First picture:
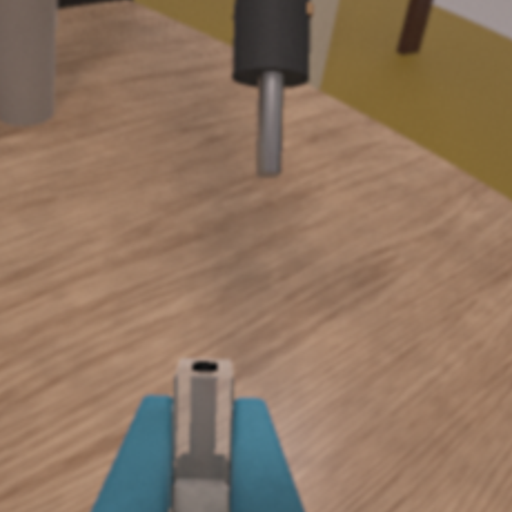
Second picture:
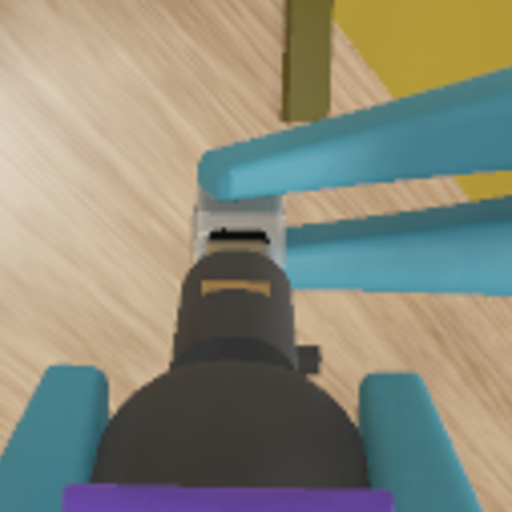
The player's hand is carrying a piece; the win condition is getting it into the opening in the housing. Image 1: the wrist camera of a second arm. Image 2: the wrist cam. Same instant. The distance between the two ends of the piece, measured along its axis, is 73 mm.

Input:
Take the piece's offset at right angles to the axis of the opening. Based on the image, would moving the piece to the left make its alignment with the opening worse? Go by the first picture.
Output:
No

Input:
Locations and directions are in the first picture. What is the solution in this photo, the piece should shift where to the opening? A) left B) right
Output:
A

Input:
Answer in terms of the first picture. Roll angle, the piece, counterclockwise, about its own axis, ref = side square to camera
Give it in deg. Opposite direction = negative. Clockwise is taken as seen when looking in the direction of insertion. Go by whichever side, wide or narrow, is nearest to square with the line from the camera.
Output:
4

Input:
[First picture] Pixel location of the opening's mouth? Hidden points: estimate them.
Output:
(204, 366)

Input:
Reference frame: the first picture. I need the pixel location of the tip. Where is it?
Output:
(268, 175)

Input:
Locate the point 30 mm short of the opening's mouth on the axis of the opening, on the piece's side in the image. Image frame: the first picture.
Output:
(211, 151)

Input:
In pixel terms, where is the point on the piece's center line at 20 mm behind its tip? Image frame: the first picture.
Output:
(271, 37)

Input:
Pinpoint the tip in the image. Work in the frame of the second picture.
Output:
(237, 253)

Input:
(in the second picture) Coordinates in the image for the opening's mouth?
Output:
(238, 241)

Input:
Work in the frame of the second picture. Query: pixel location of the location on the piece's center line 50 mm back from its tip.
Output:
(230, 480)

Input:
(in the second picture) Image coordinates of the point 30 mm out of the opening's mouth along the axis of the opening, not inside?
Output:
(235, 328)

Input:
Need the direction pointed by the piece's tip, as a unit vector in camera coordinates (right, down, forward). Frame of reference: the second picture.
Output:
[-0.02, -0.26, 0.97]

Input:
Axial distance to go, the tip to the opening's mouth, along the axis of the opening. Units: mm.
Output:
27.0 mm

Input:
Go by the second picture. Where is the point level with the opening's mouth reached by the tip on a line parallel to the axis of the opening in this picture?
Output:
(240, 186)

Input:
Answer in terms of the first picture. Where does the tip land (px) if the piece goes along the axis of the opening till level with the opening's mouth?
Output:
(261, 368)
